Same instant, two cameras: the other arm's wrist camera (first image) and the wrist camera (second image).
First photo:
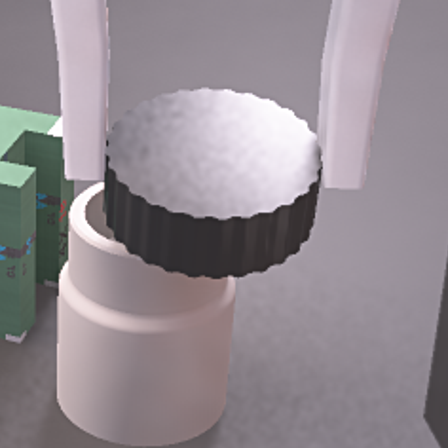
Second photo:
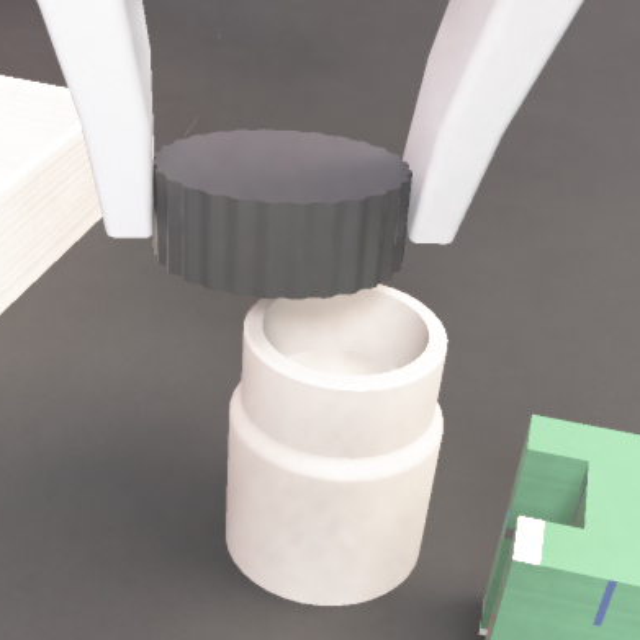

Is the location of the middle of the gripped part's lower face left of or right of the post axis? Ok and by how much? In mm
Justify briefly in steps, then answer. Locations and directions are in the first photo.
Lower end at x=207, y=209, post at x=150, y=213
Gap along the axis ≈ 7.1 mm
Pushed straight on, it lands at x=205, y=243
Its miss has a component of 56.1 px right
Scale that way ≈ 5.42 px/mm
Offset = 56.1 / 5.42 = 10.4 mm
=> 10.4 mm right
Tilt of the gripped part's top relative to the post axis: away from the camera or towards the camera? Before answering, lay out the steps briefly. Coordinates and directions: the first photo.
If it were straight, the gripped part would be seen about 59° from end-on
It's seen about 51° from end-on
Its top leans 59 - 51 = 8° towards the camera, so its lower end points away from the camera
=> Towards
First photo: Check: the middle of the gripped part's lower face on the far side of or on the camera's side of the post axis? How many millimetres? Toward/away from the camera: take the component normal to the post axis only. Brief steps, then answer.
The first photo: lower end at x=207, y=209, post at x=150, y=213
The second photo: lower end at x=278, y=251, post at x=345, y=327
Let g be the gap along the axis, d the offset away from the first photo's camera, and s the offset to the right in the first photo
s ≈ 10.4 mm
In the first photo it looks 1.1 mm out along the axis: 0.86 g + 0.51 d - 0.01 s = 1.1
In the second photo it looks 10.4 mm out along the axis: 0.85 g - 0.52 d - 0.07 s = 10.4
Solving: g = 7.2 mm, d = -9.7 mm
=> 9.7 mm to the camera's side
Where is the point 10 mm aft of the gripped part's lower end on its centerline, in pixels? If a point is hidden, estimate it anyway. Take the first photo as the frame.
x=211, y=166
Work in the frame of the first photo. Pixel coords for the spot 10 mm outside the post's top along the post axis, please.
x=153, y=167
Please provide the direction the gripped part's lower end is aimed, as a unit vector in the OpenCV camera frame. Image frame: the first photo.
[0.04, 0.74, 0.67]
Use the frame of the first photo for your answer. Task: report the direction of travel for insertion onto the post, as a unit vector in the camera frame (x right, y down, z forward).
[0.03, 0.83, 0.56]
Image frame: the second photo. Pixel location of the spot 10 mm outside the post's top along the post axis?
x=352, y=268
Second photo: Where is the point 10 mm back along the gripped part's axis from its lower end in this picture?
x=281, y=186
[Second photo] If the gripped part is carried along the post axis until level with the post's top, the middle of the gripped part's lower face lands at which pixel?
x=276, y=292
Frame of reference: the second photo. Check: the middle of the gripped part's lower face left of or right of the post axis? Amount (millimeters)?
11.1 mm left
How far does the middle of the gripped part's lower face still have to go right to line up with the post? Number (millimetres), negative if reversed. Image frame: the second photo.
11.1
